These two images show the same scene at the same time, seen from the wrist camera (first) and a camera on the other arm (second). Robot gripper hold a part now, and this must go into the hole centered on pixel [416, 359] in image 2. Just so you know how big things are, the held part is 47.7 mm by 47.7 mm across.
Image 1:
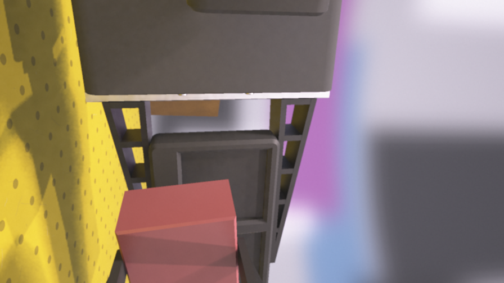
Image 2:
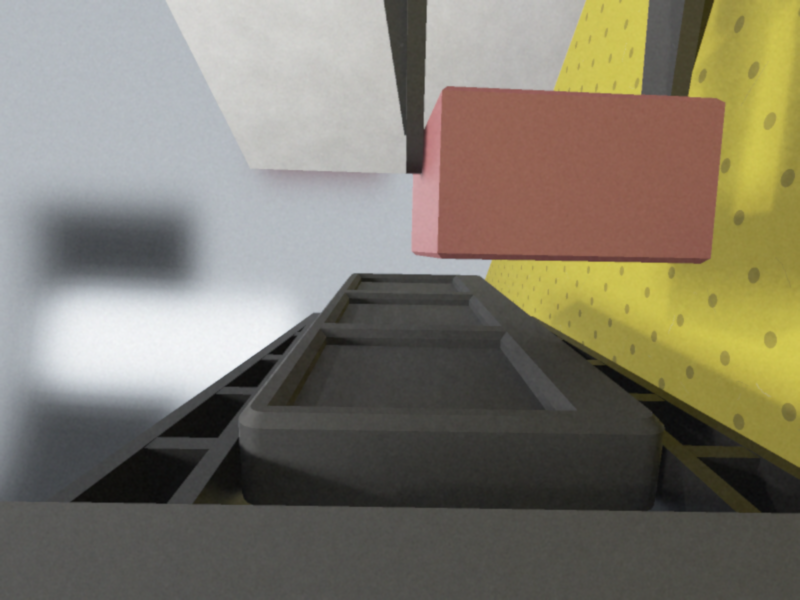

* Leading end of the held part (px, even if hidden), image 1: (183, 221)
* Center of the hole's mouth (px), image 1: (225, 190)
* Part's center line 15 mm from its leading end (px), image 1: (183, 244)
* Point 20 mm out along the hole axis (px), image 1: (229, 211)
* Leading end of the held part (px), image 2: (528, 258)
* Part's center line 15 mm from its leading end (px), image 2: (531, 189)
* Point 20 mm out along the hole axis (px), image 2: (419, 271)
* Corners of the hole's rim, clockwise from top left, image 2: (326, 330), (501, 333), (561, 405), (281, 401)
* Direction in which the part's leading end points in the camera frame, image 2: [-0.02, 0.99, 0.11]
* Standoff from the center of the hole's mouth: 23.1 mm
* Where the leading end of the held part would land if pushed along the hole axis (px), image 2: (521, 358)
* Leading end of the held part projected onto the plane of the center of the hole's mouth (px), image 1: (183, 196)
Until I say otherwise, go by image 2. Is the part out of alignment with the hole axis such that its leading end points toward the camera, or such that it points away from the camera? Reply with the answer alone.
Toward
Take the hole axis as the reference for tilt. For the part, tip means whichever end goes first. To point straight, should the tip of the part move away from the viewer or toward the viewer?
away
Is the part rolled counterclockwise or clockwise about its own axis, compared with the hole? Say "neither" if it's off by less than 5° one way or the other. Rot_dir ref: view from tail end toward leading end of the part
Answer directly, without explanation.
neither
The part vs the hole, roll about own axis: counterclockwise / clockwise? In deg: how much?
3.7° counterclockwise
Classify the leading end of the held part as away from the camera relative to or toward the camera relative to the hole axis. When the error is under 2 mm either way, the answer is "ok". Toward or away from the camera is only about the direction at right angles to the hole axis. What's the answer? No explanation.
Away
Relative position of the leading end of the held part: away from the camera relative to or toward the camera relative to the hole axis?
Away
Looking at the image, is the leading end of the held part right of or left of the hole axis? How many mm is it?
23.6 mm right
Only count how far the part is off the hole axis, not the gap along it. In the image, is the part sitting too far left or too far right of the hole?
Right
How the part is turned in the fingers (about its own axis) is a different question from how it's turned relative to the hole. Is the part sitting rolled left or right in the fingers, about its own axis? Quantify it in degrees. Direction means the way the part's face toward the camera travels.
3.7° right
